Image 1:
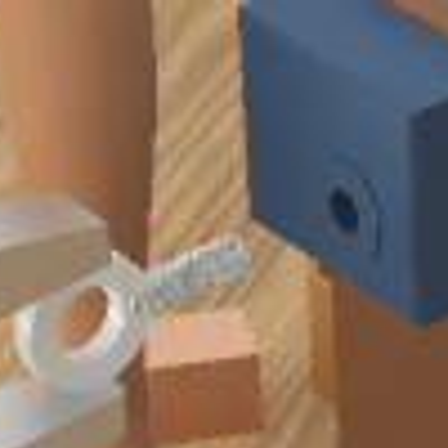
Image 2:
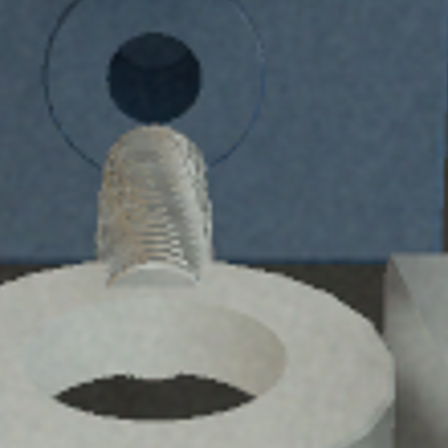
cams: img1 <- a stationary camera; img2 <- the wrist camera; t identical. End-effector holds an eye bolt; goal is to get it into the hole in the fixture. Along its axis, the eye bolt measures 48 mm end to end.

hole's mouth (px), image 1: [344, 212]
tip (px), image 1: [239, 254]
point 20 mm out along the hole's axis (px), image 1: [258, 247]
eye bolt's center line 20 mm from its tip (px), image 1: [151, 291]
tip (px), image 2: [154, 171]
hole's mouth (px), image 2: [154, 78]
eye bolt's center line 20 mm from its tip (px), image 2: [154, 280]
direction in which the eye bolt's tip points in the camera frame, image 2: [0.00, -0.22, 0.98]
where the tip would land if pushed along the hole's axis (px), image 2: [154, 78]
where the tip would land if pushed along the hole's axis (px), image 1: [344, 212]
